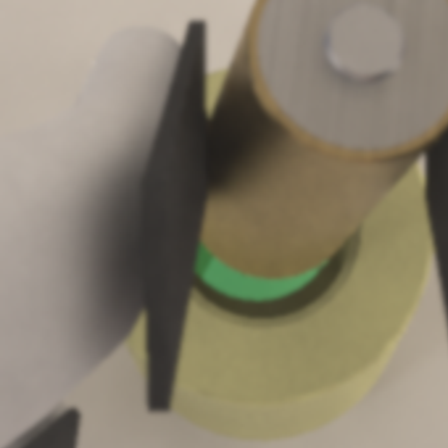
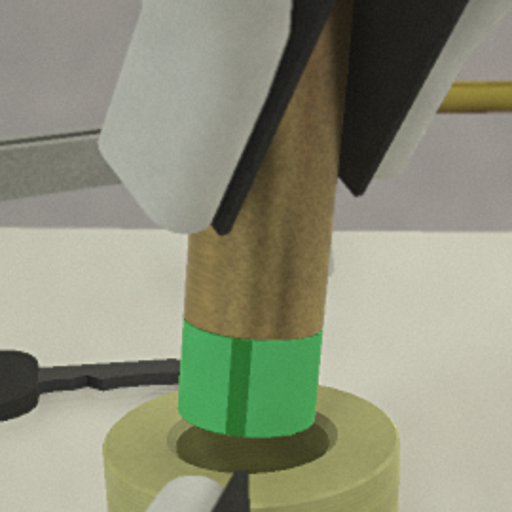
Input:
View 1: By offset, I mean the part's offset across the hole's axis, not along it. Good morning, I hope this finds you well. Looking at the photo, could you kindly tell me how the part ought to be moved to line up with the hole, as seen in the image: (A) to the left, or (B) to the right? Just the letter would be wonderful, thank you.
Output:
B

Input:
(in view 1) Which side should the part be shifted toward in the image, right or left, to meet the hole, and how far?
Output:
Right, 0.7 mm

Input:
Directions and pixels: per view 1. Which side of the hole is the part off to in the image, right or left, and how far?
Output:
Left, 0.7 mm

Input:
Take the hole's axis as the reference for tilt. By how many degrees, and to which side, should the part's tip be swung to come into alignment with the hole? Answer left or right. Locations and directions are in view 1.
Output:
8 degrees, right
